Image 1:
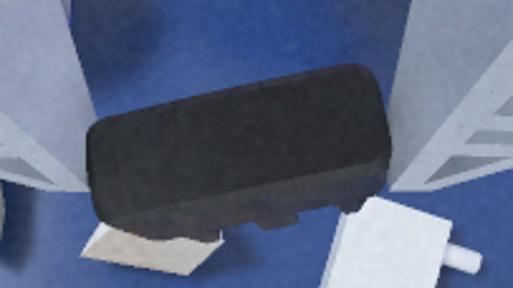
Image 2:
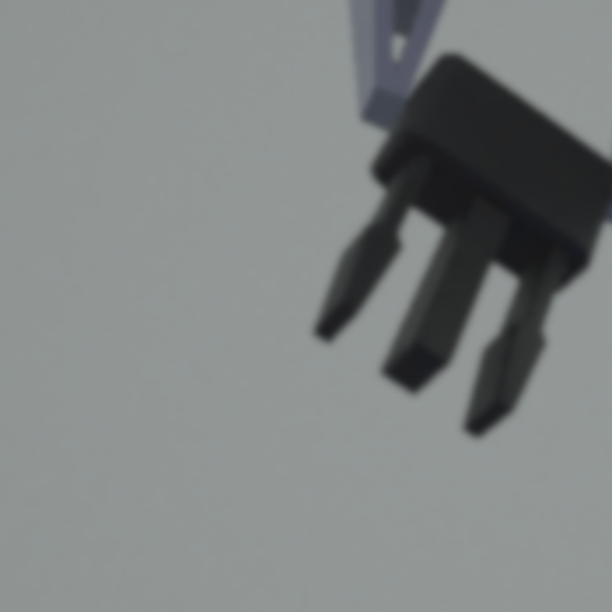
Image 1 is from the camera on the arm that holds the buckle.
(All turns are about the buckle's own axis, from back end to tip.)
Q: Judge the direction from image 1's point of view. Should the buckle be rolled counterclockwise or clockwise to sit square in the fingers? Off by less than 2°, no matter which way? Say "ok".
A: Clockwise
